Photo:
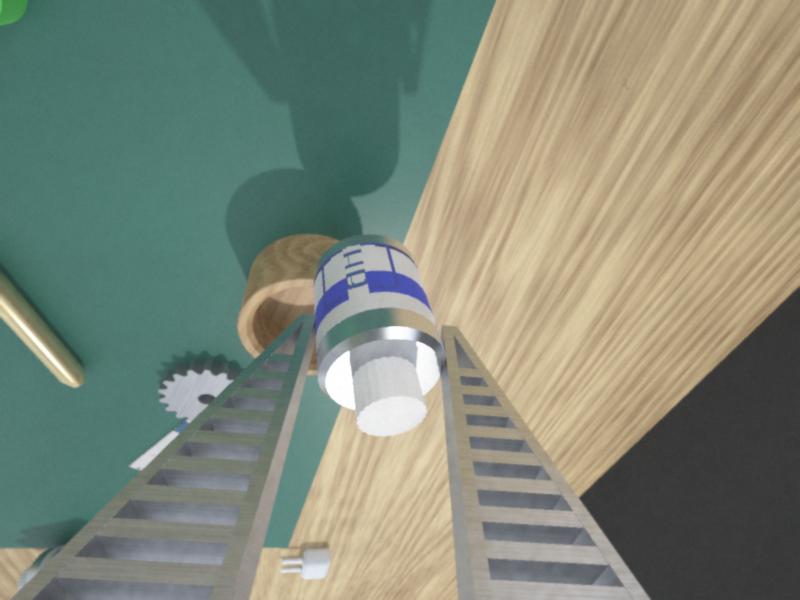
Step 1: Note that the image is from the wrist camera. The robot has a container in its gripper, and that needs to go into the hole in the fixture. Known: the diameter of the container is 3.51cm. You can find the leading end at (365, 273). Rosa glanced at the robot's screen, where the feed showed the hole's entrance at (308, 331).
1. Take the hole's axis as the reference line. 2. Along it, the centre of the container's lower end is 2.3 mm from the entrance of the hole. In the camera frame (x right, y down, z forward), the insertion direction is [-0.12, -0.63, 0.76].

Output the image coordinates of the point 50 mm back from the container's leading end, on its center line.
(388, 396)
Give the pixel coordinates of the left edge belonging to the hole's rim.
(251, 332)
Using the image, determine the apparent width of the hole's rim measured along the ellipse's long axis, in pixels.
110 px
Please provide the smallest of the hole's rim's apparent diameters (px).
78 px
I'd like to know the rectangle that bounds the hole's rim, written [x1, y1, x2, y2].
[251, 289, 361, 367]
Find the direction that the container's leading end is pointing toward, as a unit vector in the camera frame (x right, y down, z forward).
[-0.18, -0.67, 0.72]
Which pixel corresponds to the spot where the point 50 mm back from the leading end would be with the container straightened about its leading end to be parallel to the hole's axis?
(375, 391)
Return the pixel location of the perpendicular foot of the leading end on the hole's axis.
(307, 336)
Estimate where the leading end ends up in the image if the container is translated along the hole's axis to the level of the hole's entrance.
(364, 269)
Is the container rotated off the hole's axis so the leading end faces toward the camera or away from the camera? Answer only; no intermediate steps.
Toward
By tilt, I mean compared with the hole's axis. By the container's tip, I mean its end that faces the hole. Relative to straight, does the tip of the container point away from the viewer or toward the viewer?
toward
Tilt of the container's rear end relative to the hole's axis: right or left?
Right
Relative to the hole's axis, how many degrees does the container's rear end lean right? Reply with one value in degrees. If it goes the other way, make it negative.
4
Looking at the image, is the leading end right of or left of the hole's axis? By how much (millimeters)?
Right, 20.3 mm
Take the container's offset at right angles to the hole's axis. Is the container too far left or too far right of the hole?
right
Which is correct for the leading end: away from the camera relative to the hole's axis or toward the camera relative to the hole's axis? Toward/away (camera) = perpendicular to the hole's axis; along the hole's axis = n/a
Toward
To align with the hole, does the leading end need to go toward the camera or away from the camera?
Away
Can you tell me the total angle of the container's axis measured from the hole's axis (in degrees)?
5 deg
